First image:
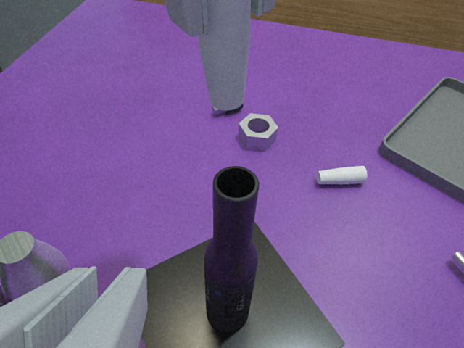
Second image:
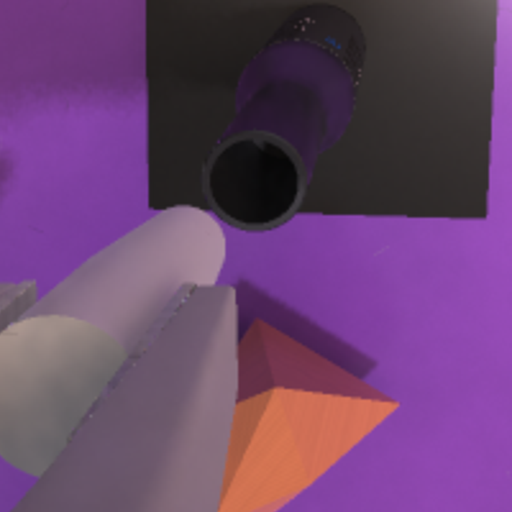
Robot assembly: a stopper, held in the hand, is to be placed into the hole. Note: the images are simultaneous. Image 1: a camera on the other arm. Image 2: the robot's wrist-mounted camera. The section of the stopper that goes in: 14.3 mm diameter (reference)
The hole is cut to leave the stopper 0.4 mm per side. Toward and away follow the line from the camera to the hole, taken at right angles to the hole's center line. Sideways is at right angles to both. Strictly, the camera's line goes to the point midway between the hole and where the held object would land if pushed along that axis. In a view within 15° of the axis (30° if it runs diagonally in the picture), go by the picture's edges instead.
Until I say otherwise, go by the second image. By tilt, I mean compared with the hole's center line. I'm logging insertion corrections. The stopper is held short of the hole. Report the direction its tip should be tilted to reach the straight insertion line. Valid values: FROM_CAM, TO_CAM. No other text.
TO_CAM

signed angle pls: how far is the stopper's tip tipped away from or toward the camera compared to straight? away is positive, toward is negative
+2°

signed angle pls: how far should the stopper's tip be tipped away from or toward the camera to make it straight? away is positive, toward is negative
-2°

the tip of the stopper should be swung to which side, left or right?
left

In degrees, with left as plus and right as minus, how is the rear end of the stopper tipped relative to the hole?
+4°

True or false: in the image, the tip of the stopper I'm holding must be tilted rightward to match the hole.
False

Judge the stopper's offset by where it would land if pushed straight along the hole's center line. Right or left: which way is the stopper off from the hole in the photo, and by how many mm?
Left, 4.4 mm

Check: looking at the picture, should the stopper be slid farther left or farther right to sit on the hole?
Farther right

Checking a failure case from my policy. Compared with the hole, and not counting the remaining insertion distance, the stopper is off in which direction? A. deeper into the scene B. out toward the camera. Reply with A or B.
B

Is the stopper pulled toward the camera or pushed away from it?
pulled
